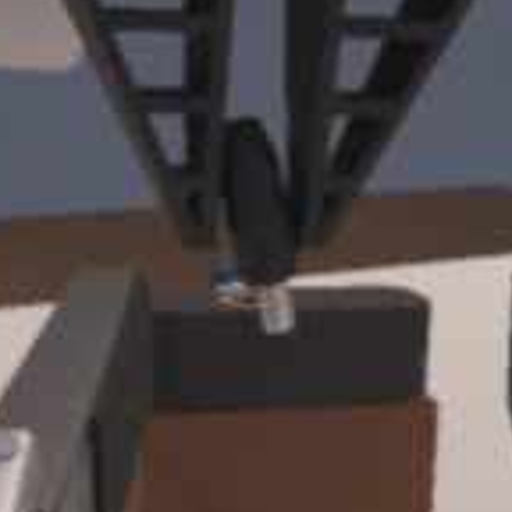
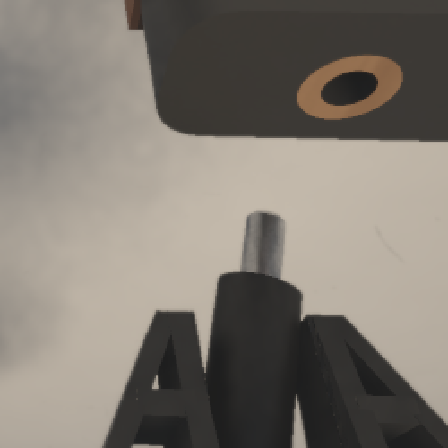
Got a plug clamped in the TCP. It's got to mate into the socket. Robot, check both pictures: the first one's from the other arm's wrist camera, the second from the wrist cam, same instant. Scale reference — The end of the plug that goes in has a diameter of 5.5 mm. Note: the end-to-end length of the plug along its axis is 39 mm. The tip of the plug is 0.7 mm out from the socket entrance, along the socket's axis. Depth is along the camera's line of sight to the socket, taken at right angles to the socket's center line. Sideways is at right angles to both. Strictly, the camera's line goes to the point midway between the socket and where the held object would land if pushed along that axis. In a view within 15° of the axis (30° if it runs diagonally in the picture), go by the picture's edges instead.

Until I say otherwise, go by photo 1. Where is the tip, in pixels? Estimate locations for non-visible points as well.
(280, 329)
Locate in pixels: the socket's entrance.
(246, 299)
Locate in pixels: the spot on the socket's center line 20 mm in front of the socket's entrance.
(250, 199)
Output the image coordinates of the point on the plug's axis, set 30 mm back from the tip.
(249, 175)
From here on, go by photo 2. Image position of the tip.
(266, 216)
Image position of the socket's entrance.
(348, 88)
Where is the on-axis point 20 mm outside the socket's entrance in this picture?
(413, 244)
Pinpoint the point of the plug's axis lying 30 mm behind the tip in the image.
(244, 434)
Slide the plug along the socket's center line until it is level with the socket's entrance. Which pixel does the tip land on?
(265, 212)
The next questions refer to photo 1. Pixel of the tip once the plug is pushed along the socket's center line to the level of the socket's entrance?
(279, 333)
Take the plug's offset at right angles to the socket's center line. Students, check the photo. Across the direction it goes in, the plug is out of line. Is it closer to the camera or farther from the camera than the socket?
Closer
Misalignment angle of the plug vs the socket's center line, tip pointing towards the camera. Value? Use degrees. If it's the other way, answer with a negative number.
-13.0
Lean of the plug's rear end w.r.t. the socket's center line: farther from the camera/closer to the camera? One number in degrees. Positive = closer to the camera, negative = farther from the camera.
13.0
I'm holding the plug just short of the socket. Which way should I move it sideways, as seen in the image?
Left.
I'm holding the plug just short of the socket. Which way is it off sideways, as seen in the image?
Right.
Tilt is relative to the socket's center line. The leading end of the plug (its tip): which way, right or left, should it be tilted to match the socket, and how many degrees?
Left, 12.3°
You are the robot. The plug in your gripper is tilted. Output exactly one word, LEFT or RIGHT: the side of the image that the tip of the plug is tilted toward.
RIGHT
